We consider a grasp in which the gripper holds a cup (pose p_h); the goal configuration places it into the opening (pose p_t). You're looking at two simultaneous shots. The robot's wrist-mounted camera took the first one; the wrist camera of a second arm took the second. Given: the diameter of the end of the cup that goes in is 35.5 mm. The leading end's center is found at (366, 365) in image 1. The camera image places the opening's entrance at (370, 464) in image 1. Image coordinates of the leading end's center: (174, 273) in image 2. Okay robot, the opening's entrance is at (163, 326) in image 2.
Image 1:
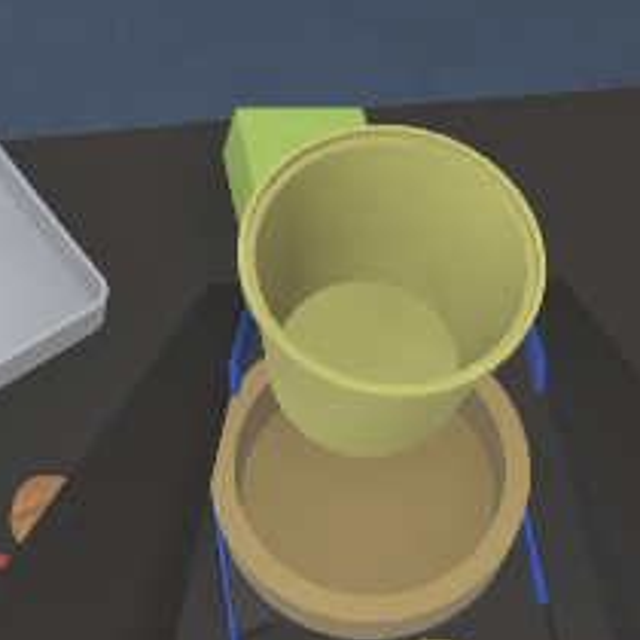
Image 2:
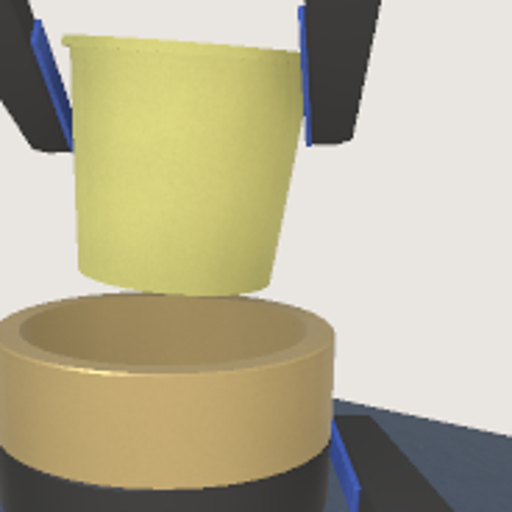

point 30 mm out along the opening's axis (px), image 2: (163, 150)
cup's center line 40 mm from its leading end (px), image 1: (392, 259)
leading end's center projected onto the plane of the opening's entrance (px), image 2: (174, 304)
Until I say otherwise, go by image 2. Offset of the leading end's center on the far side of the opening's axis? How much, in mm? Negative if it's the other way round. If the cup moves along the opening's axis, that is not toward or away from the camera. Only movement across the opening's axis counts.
16.9
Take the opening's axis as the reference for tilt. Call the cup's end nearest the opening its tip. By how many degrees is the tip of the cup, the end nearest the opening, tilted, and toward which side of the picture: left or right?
4° to the left
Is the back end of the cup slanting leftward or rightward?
It slants rightward.
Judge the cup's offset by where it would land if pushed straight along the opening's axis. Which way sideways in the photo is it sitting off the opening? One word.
right
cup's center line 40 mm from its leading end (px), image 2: (191, 57)
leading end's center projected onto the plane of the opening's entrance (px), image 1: (365, 377)
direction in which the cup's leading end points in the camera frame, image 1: [-0.14, 0.54, 0.83]
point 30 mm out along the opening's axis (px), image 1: (374, 402)
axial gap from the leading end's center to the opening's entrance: 5.9 mm
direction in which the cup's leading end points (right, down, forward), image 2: [-0.08, 0.97, 0.23]
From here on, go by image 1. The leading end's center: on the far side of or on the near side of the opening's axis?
far side
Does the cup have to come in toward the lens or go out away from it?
in
